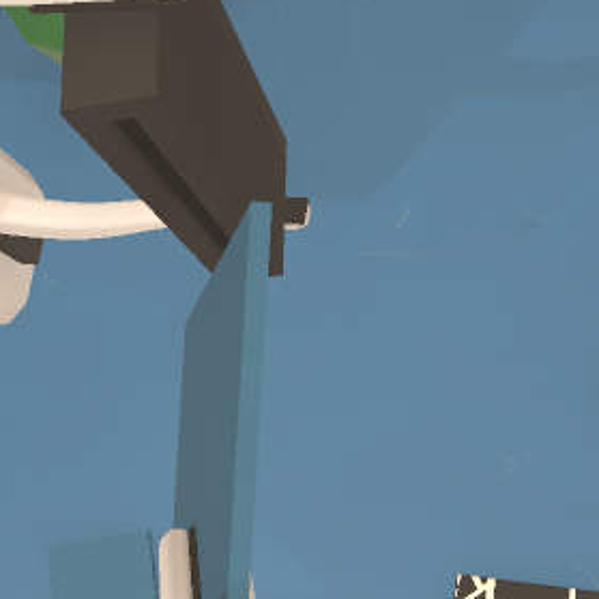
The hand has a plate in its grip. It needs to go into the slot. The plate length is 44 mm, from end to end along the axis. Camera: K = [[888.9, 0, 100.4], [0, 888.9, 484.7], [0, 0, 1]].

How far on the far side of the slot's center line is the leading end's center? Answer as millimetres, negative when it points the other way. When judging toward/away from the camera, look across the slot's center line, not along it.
-6.1

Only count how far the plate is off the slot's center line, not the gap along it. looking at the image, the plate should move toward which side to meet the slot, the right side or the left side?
the left side

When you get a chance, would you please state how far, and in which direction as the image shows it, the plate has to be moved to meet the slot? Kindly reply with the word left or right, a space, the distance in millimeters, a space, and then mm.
left 3.4 mm

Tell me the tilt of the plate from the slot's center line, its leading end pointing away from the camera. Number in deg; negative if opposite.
-1

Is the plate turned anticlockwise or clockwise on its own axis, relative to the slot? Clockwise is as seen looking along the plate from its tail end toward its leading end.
clockwise

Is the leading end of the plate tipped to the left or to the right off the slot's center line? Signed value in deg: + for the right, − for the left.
+1

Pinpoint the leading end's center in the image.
x=218, y=276

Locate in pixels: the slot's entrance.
x=195, y=211

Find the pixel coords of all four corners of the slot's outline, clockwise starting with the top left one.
x=111, y=123, x=131, y=120, x=251, y=269, x=237, y=271

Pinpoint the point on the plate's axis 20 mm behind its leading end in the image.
x=209, y=427

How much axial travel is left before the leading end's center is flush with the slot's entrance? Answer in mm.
11.0 mm

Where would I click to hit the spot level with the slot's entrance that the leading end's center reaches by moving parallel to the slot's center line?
x=221, y=194

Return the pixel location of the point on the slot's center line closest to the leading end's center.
x=192, y=289

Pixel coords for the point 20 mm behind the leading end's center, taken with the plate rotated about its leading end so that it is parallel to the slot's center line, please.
x=213, y=427
